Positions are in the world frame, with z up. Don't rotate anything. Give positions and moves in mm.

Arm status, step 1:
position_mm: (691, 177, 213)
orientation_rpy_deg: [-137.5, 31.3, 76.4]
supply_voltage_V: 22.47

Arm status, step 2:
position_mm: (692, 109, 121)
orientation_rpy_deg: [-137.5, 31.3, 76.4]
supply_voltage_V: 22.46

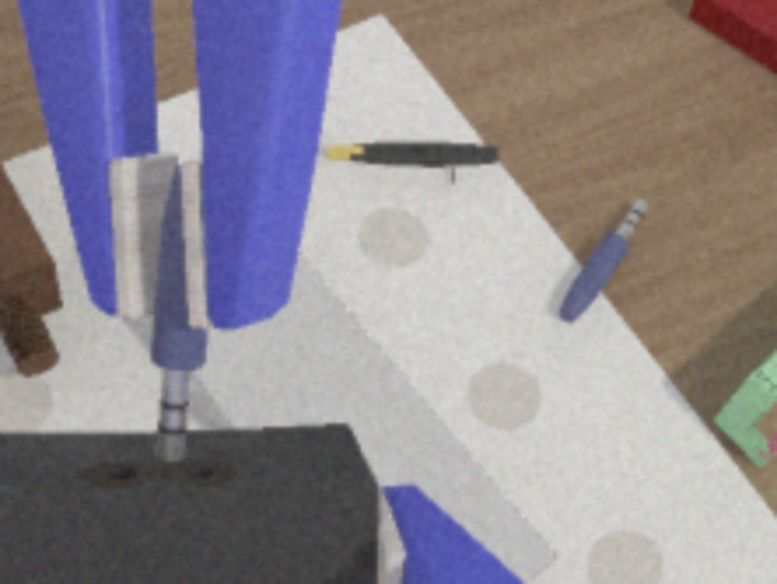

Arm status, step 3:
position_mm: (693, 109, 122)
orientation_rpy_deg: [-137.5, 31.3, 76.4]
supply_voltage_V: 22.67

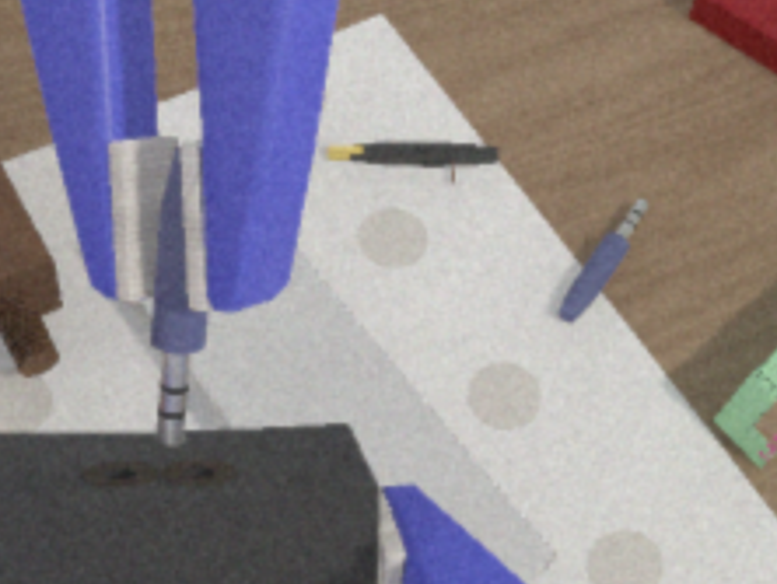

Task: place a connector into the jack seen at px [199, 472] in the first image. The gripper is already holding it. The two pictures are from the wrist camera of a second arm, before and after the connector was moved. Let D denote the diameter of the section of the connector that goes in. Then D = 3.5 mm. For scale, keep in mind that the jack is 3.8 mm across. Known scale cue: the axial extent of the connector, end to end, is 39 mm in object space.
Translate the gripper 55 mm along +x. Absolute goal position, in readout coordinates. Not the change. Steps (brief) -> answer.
Now at (693, 109, 122)
Move by (55, 0, 0)
x: 693 + 55 = 748
y: 109 + 0 = 109
z: 122 + 0 = 122
Final answer: (748, 109, 122)

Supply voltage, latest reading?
22.67 V
